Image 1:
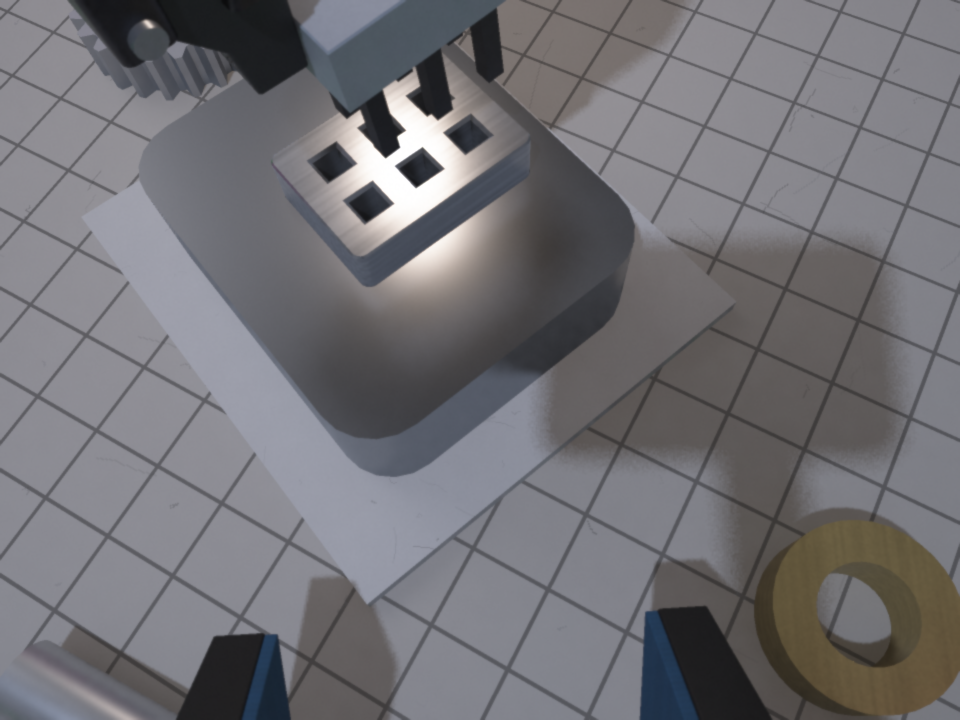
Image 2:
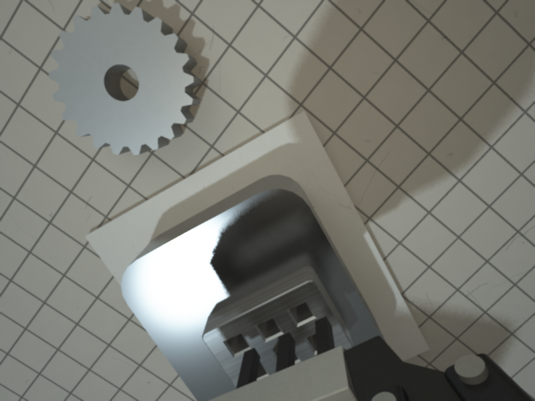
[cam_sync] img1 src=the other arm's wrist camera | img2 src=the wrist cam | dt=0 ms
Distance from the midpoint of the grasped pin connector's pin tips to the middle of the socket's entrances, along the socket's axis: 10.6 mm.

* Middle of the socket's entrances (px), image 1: [400, 148]
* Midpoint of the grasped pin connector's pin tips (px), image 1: [419, 90]
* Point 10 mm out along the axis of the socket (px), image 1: [393, 113]
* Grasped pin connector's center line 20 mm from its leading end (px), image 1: [398, 7]
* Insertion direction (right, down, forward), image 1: [0.04, 0.40, 0.92]
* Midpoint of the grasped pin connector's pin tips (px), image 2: [296, 354]
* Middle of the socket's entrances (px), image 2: [278, 343]
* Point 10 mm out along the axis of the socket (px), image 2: [278, 364]
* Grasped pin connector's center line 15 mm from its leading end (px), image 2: [296, 393]
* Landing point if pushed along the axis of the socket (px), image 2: [294, 333]
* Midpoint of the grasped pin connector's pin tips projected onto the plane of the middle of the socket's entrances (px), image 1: [425, 127]

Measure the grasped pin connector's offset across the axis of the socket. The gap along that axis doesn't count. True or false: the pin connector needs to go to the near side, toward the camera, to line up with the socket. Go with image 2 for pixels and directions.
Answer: False

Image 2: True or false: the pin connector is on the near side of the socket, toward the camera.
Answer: True

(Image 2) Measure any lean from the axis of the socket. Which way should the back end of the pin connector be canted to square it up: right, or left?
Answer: It should be canted right.

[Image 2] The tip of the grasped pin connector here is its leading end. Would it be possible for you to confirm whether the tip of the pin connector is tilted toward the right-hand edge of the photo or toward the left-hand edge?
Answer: It is tilted toward the right-hand edge.

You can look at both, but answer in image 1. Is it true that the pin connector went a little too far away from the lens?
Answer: Yes
